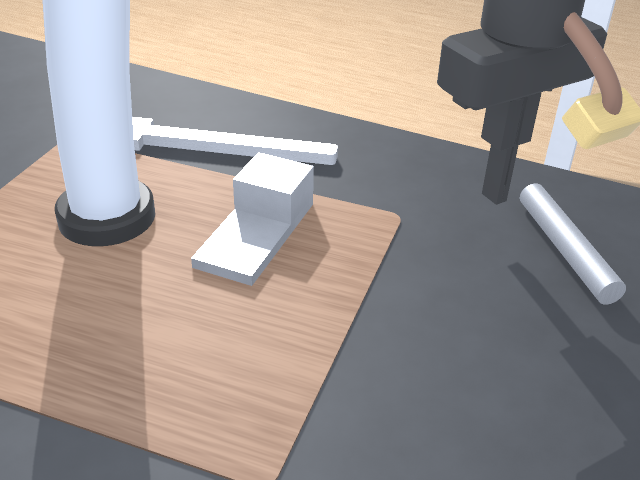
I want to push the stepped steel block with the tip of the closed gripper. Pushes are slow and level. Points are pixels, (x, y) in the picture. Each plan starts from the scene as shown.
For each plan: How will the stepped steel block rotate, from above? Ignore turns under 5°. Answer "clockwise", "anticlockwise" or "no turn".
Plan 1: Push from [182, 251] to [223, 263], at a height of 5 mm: anticlockwise
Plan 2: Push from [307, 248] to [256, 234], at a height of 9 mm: clockwise
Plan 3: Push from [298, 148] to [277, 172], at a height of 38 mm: no turn
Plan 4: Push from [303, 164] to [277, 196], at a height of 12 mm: no turn
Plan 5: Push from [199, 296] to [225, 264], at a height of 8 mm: no turn
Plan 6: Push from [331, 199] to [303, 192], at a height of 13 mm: anticlockwise
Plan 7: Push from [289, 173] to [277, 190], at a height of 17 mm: no turn
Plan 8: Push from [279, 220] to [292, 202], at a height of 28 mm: anticlockwise
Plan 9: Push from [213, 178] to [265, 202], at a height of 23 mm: no turn
